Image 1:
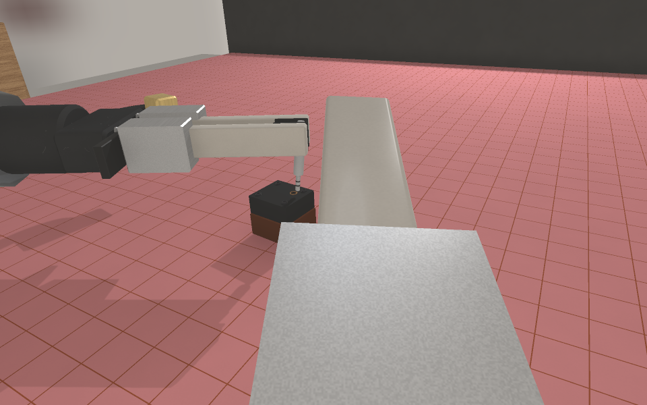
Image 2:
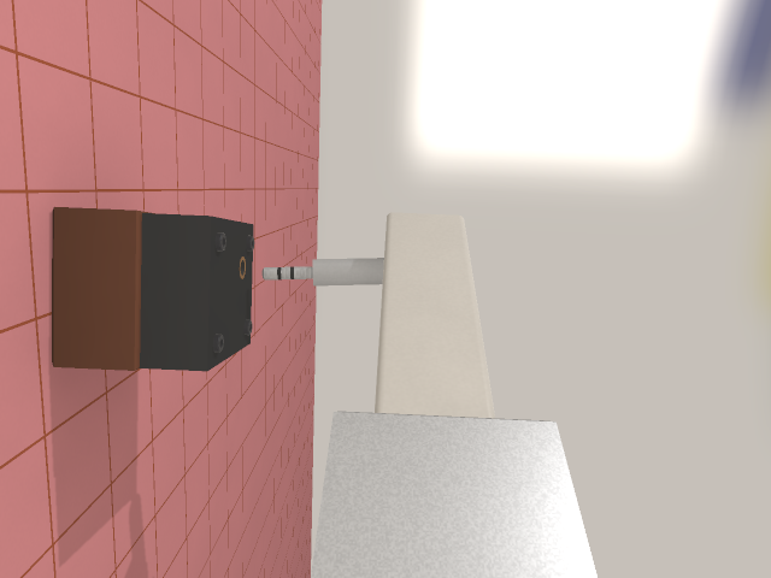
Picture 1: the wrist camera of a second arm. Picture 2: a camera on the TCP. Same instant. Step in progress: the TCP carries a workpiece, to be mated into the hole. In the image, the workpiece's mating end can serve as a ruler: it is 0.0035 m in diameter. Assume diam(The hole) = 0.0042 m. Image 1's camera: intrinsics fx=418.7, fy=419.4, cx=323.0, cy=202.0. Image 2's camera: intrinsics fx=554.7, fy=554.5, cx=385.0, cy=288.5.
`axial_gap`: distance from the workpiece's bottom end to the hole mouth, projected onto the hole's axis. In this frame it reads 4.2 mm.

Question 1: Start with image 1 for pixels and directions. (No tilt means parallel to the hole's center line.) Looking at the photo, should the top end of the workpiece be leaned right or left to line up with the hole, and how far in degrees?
Left, 6°
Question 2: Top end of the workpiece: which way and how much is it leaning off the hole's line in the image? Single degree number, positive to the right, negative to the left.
6°
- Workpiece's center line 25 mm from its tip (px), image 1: (299, 160)
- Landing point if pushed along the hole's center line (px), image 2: (247, 273)
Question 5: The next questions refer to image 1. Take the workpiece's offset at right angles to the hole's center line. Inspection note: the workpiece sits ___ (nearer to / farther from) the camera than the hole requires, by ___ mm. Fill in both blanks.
Nearer to, 5 mm
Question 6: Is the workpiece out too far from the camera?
No
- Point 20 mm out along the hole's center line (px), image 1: (291, 169)
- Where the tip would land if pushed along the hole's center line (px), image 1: (297, 195)
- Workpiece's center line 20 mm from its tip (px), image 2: (334, 272)
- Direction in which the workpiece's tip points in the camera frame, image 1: [-0.08, 0.88, 0.46]
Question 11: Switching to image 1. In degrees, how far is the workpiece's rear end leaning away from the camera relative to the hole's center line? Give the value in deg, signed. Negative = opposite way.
-1
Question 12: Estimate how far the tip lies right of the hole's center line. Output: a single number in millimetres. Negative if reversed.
3
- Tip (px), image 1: (297, 190)
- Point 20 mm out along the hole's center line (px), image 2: (316, 271)
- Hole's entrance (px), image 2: (242, 267)
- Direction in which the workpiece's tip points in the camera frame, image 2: [-1.00, 0.02, -0.08]
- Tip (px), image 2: (262, 273)
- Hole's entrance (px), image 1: (293, 192)
